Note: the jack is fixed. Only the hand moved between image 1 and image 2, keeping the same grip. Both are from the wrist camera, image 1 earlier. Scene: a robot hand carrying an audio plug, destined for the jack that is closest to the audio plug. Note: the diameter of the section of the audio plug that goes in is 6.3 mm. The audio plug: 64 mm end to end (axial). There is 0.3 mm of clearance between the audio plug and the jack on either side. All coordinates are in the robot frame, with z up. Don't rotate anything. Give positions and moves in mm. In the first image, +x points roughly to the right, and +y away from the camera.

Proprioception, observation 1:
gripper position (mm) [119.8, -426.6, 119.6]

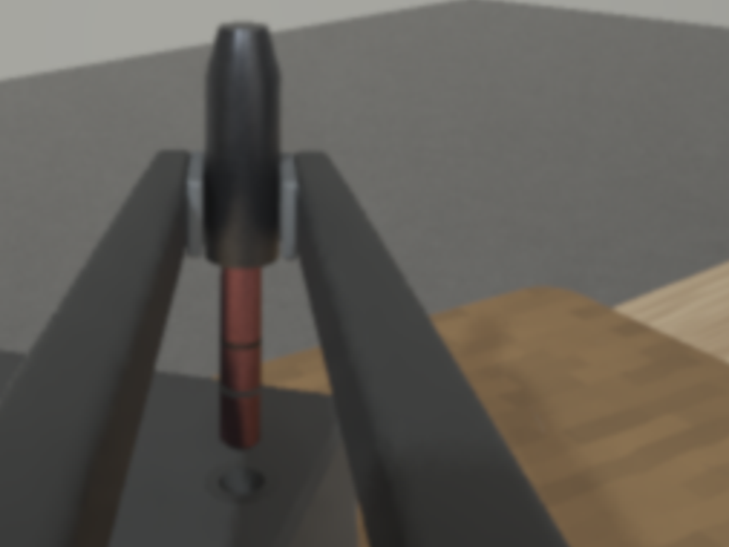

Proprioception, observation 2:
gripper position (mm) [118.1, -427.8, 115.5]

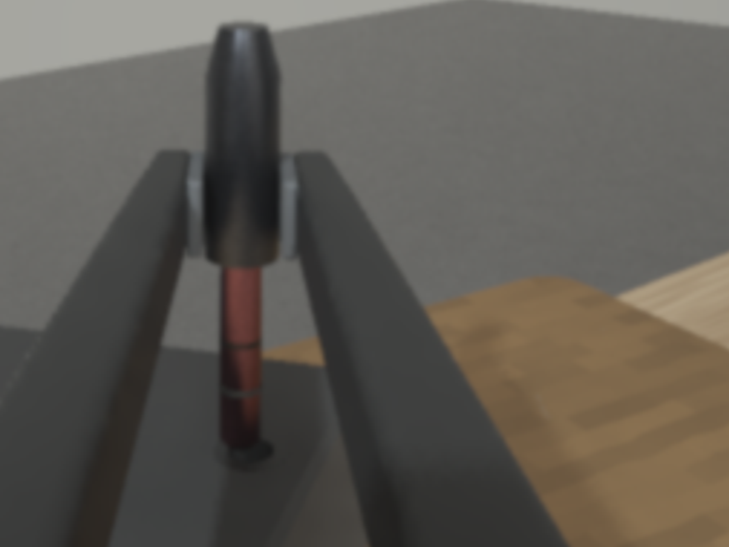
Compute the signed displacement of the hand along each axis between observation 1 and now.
[-1.7, -1.2, -4.1]

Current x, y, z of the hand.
[118.1, -427.8, 115.5]

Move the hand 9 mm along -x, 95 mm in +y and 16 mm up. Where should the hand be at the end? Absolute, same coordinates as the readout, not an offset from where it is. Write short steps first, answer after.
Now at [118.1, -427.8, 115.5]
Move by [-9.0, 95.0, 16.0]
x: 118.1 - 9.0 = 109.1
y: -427.8 + 95.0 = -332.8
z: 115.5 + 16.0 = 131.5
Final answer: [109.1, -332.8, 131.5]
